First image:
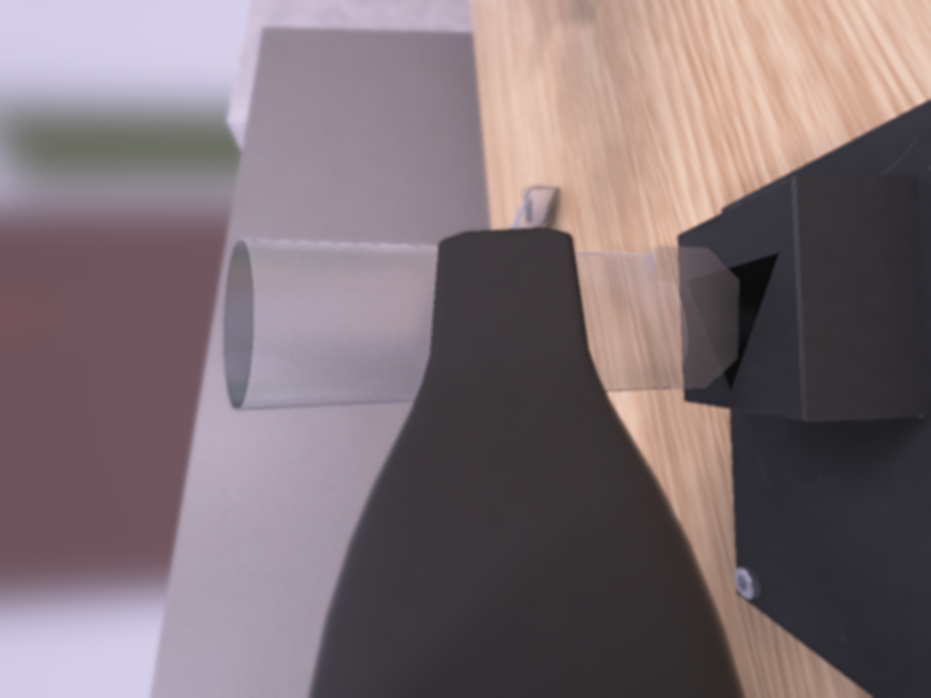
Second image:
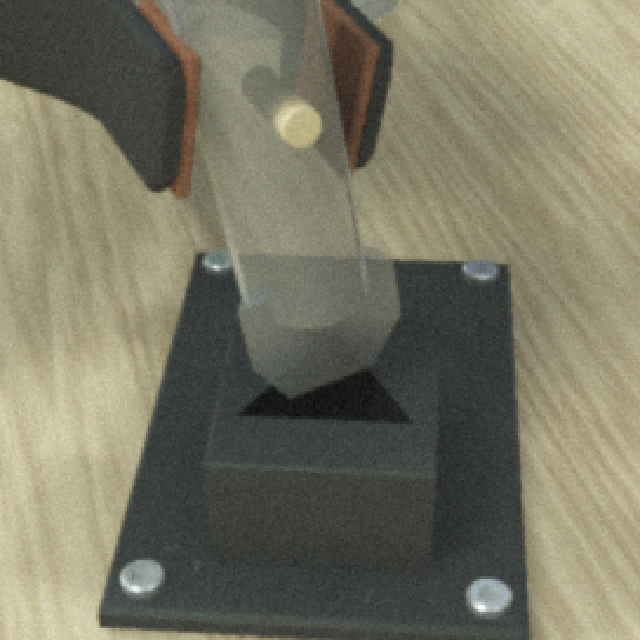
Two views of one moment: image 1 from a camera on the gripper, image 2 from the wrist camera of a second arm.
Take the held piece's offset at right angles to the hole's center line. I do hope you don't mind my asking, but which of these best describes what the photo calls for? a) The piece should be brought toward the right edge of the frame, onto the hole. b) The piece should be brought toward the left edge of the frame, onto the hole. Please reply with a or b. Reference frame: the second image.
a
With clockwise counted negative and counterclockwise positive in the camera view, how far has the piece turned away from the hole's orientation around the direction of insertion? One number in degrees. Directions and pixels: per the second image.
+26.2°
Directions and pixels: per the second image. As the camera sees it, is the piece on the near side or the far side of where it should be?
the far side
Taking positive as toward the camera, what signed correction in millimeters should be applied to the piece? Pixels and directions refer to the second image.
+1.7 mm
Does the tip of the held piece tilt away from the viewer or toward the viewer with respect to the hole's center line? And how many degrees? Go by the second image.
toward, 0.7 degrees
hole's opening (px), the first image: (727, 309)
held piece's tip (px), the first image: (720, 319)
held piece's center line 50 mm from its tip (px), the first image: (418, 320)
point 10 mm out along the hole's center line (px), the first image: (669, 310)
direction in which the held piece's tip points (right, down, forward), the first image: [0.97, -0.02, 0.25]
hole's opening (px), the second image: (328, 387)
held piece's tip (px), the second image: (321, 368)
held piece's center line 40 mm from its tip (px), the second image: (259, 84)
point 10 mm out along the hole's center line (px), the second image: (328, 326)
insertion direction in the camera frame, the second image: [0.02, 0.69, 0.72]
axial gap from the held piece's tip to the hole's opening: 2.0 mm
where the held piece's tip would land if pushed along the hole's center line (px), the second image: (321, 380)
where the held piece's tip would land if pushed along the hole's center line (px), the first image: (731, 318)
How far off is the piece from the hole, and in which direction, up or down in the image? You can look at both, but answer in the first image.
1.5 mm down
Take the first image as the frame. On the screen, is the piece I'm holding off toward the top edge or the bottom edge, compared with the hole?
bottom
